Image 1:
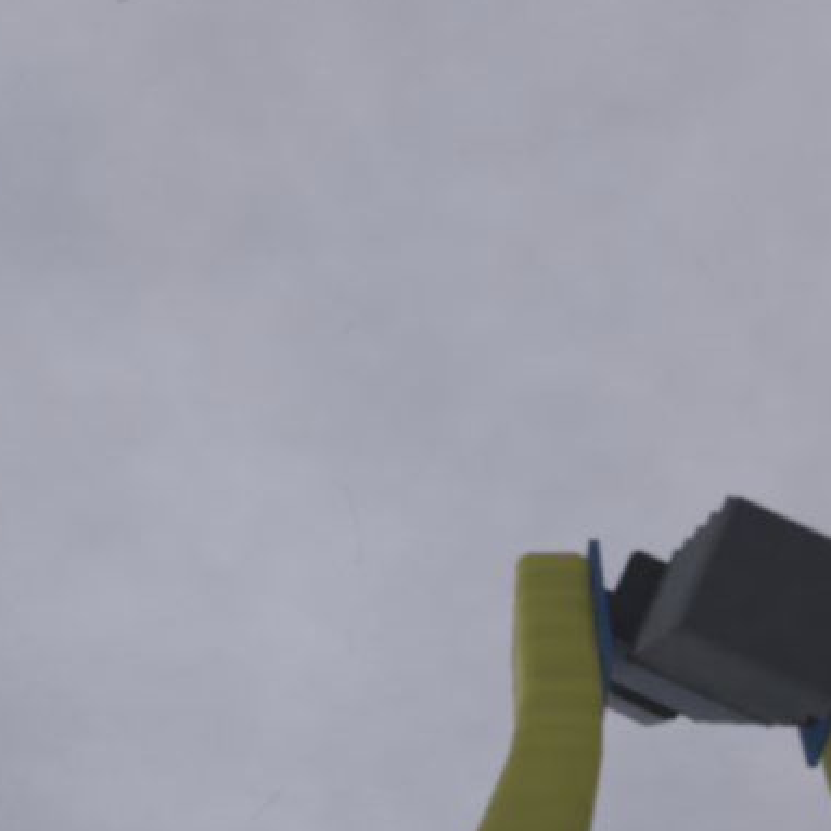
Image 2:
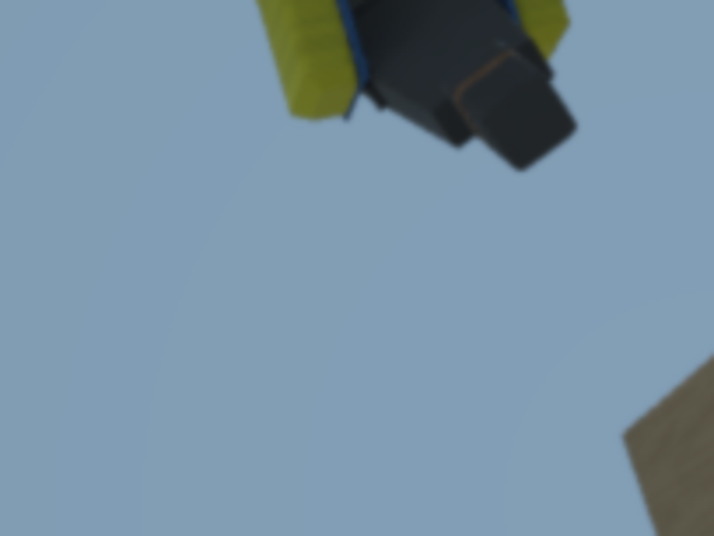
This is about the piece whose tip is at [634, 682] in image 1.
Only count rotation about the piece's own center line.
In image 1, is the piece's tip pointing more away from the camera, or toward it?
away
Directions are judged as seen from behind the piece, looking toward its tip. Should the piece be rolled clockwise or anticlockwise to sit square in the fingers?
anticlockwise
